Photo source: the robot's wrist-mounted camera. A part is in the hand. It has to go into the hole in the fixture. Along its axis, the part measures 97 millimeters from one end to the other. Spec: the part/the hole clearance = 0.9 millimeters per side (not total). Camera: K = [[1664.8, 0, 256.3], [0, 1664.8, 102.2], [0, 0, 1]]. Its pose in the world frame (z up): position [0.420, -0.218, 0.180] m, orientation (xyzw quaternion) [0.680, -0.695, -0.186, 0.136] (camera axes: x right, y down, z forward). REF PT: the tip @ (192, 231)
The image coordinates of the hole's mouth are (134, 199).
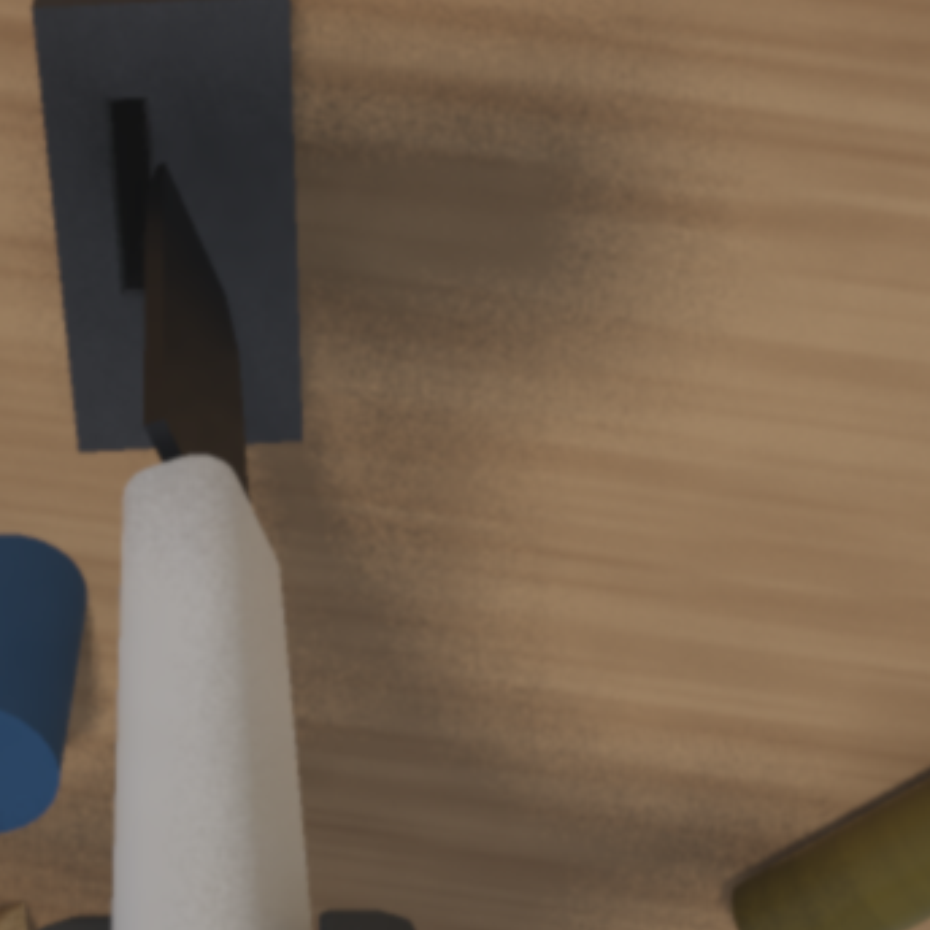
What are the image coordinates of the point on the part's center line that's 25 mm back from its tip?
(197, 382)
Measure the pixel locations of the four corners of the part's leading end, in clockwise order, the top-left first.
(157, 164), (165, 162), (226, 295), (218, 297)
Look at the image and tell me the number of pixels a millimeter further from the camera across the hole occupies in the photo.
8.3
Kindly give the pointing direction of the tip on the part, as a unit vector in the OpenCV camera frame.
[-0.05, -0.48, 0.88]
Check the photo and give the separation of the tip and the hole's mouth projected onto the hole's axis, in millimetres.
5
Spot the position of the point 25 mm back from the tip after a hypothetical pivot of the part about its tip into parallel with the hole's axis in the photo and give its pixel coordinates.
(192, 374)
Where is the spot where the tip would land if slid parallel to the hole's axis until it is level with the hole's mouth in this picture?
(192, 207)
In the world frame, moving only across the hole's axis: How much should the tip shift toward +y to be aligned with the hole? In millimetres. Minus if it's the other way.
6
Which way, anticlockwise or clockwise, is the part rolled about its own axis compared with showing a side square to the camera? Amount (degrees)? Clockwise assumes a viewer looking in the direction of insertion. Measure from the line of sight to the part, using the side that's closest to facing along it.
19° anticlockwise
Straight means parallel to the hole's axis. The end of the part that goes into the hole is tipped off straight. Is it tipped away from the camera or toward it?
toward
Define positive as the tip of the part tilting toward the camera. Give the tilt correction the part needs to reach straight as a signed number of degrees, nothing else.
-2
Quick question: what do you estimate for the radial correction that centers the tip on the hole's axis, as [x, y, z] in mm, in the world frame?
[1.3, 6.0, 0.6]
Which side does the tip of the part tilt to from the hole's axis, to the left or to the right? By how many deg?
1° left
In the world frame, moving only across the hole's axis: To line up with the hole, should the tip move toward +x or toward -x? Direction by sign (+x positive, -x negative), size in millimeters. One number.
1
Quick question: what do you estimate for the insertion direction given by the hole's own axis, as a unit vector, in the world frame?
[0.00, 0.10, -1.00]
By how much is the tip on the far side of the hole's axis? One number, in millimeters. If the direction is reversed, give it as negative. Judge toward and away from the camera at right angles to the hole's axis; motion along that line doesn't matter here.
1
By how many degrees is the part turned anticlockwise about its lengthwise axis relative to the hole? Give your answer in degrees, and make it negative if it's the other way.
18
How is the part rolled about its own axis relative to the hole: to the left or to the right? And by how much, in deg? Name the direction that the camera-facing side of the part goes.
18° left
